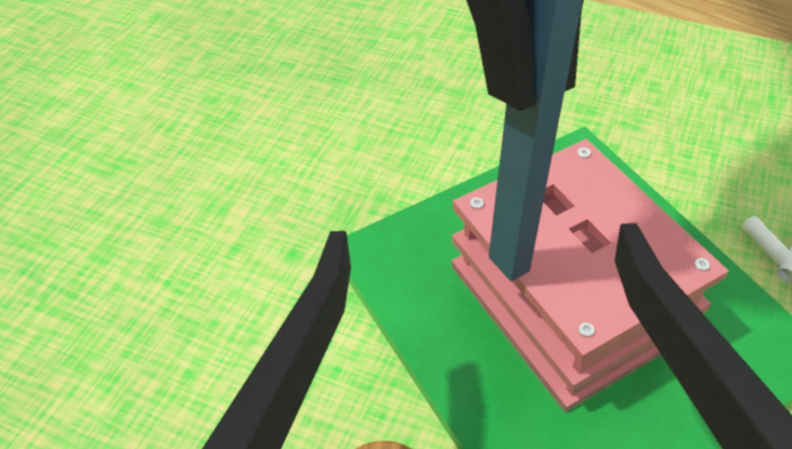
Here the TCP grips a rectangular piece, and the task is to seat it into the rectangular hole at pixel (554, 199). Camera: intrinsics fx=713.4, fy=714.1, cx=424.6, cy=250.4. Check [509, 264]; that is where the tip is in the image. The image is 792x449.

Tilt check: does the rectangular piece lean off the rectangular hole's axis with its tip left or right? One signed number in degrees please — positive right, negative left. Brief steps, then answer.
Tip at [509, 264]
50 mm back along its center line: [529, 134]
If it were straight, that would be at [524, 137]
The difference has a component of 3.7 px right
At about 4.25 px/mm, that's 3.7 / 4.25 = 0.9 mm
Its tail end leans asin(0.9 / 50) = 1° that way, so its tip points left
=> -1
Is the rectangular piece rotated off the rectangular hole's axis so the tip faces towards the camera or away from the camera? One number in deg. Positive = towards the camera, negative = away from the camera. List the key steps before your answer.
If it were straight, the rectangular piece would be seen about 37° from end-on
It's seen about 39° from end-on
Its tail end leans 39 - 37 = 2° away from the camera, so its tip points towards the camera
=> 2
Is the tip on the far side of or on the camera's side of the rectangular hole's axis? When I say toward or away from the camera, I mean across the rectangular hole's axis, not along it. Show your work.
Tip at [509, 264], rectangular hole at [554, 199]
Gap along the axis ≈ 2.9 mm
Pushed straight in, it lands at [508, 270]
Its miss has a component of 76.7 px towards the camera
Scale that way ≈ 2.51 px/mm
Offset = 76.7 / 2.51 = 30.6 mm
=> Camera's side
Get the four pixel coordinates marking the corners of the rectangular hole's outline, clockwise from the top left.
[534, 193], [553, 183], [575, 206], [556, 215]
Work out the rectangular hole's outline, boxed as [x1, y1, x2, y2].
[534, 183, 575, 215]
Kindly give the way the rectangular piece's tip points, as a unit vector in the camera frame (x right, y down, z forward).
[0.00, 0.63, 0.78]
